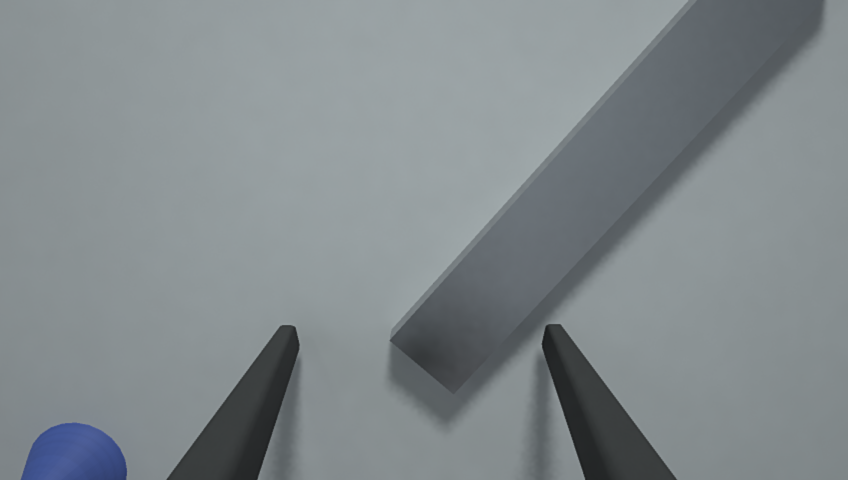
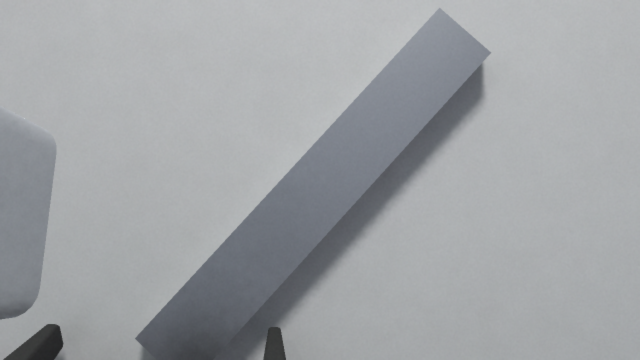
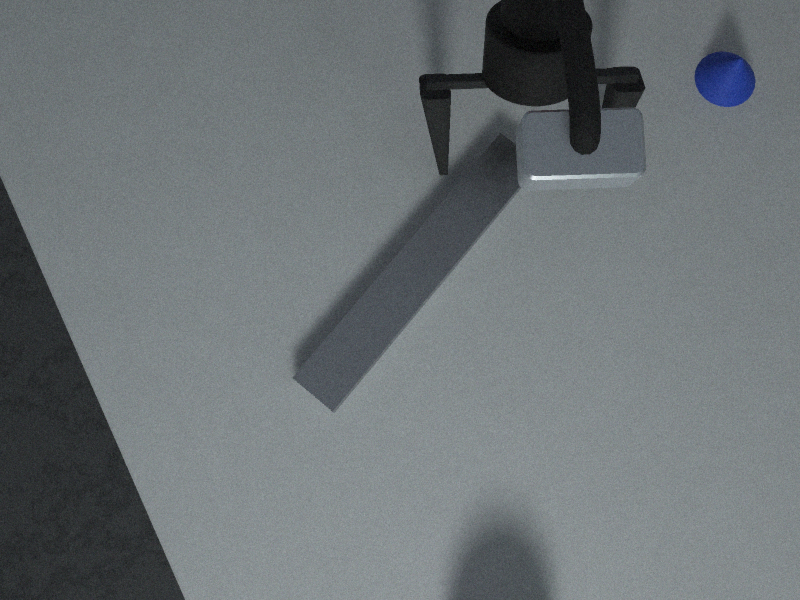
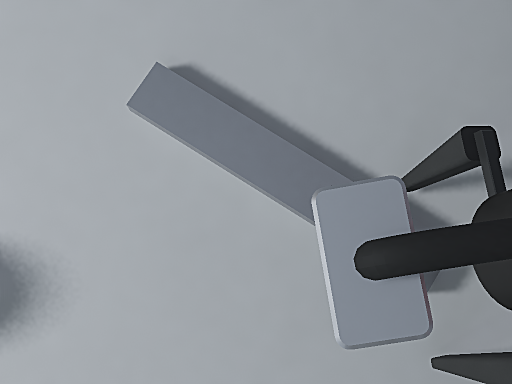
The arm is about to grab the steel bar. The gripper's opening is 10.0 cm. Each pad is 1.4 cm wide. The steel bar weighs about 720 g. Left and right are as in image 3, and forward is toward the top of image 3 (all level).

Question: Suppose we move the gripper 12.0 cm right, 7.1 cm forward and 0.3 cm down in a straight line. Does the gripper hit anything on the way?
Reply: Yes
